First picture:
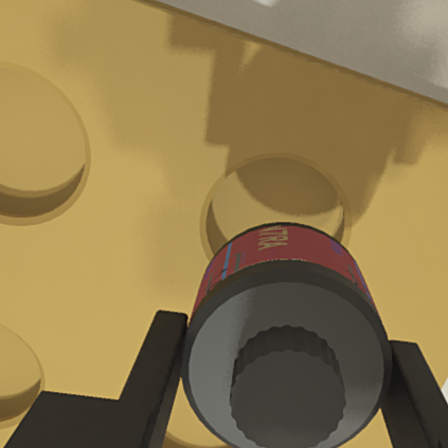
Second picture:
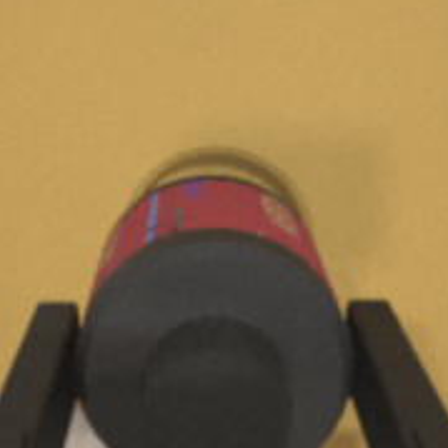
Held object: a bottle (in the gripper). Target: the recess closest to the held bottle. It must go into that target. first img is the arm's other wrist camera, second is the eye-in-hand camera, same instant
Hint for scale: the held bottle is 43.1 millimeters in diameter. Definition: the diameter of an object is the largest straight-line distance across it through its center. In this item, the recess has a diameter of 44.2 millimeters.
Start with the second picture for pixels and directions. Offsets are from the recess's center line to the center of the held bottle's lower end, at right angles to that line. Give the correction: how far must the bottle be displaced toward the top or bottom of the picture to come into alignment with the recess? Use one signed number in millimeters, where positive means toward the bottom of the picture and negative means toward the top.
+2.7 mm

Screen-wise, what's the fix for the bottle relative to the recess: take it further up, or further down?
Take it further down on the screen.

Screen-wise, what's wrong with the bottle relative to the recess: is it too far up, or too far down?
It's too far up on the screen.

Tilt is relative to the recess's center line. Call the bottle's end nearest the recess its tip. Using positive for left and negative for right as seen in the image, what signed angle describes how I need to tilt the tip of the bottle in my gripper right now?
-3°

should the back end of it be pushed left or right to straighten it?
left

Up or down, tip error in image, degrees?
Up 6°

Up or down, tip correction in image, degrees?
Down 6°

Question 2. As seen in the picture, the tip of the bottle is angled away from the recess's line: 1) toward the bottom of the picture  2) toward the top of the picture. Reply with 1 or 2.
2
